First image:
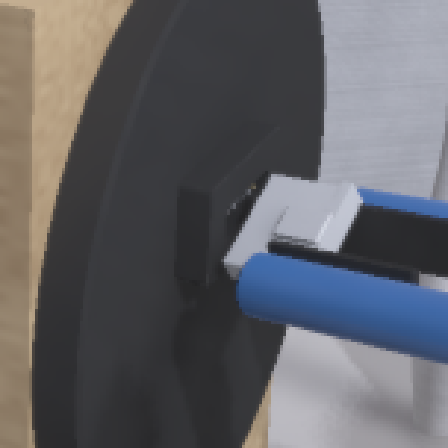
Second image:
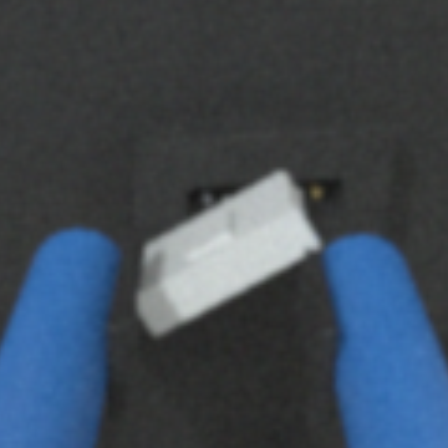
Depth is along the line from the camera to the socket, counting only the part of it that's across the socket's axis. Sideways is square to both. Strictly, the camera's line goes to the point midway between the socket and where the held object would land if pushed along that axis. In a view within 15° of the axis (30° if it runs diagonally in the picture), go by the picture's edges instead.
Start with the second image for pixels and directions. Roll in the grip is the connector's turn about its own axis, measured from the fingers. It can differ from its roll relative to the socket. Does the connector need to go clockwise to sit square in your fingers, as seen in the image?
Yes

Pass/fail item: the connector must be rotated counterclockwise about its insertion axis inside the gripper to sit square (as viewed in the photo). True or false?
False

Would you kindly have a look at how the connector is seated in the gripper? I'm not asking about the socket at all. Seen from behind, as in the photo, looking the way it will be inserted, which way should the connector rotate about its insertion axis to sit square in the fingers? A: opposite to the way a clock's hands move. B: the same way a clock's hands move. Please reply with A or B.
B

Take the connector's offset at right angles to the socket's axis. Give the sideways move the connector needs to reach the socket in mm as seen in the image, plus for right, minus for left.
+6 mm

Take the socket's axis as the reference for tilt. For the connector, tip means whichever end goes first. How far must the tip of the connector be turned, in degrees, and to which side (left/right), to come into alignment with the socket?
7.7 degrees, left

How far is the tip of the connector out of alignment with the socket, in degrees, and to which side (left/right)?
7.7 degrees, right

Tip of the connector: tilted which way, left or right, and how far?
7.7° to the right

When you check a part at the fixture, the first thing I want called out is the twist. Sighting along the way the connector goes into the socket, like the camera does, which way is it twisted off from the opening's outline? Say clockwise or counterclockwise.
counterclockwise

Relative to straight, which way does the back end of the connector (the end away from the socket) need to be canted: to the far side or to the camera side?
Far side

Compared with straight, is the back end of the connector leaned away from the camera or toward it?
Toward the camera

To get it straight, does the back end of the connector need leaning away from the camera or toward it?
Away from the camera
